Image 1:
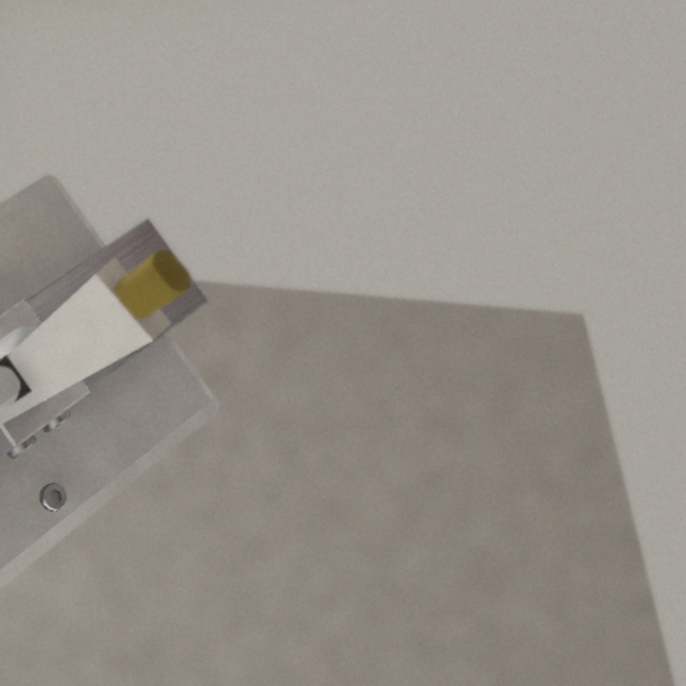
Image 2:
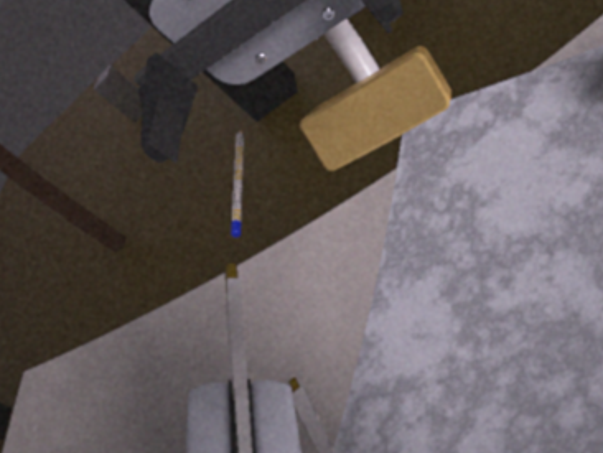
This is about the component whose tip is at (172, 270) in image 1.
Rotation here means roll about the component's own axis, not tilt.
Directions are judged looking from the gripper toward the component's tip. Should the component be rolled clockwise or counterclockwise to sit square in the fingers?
counterclockwise
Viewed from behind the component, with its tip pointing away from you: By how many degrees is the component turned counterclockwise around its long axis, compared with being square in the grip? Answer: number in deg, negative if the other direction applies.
-6
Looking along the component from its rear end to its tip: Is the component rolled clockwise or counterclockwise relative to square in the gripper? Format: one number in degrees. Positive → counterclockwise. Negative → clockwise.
-6
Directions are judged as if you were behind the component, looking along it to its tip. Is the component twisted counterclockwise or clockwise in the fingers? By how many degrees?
clockwise, 6°
